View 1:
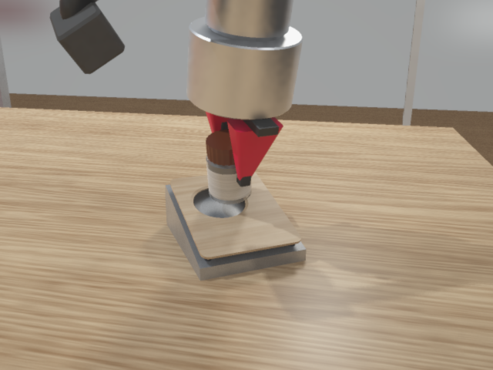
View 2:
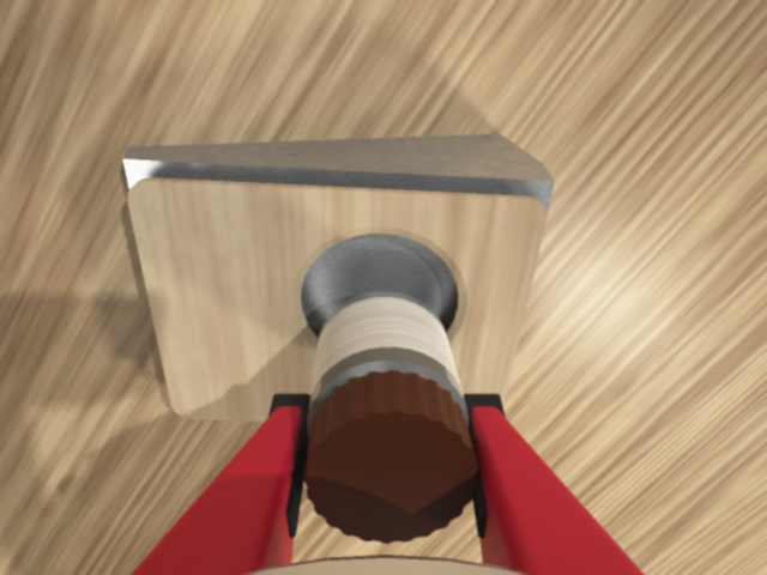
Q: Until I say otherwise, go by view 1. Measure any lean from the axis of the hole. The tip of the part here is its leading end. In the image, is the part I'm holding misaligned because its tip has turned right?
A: Yes
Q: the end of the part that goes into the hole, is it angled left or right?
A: right
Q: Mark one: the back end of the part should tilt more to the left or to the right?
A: right
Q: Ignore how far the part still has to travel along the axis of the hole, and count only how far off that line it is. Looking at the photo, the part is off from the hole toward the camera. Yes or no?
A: No
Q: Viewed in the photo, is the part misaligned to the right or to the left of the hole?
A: Right
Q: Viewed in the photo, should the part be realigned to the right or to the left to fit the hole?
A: Left
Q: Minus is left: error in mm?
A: 8 mm
